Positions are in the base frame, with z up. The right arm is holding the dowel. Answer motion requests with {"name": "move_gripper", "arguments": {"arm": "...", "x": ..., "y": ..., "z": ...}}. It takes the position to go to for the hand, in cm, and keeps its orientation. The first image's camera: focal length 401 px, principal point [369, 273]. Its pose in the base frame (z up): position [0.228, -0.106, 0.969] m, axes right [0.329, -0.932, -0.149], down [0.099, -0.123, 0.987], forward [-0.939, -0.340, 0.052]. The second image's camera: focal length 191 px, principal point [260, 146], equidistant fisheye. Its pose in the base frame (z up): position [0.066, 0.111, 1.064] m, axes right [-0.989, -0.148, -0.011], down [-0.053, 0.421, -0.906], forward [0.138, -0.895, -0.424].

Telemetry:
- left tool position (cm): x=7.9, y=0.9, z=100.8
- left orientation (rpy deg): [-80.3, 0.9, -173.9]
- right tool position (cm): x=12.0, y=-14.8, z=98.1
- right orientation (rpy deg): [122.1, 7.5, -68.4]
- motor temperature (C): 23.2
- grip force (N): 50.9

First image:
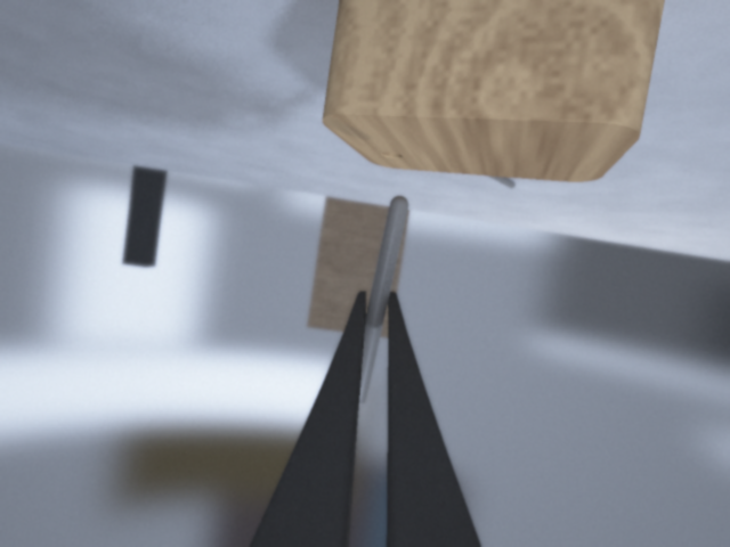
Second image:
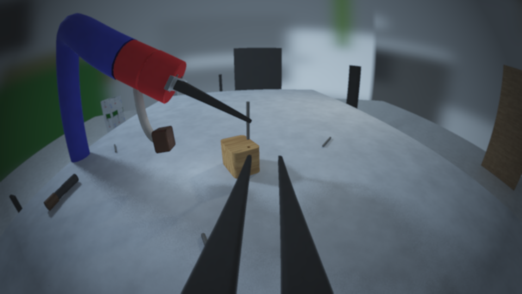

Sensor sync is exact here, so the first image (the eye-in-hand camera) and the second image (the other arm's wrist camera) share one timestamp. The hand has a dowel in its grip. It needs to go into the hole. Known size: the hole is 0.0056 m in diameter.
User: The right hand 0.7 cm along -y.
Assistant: {"name": "move_gripper", "arguments": {"arm": "right", "x": 12.0, "y": -15.5, "z": 98.1}}
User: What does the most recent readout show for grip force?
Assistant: 50.9 N
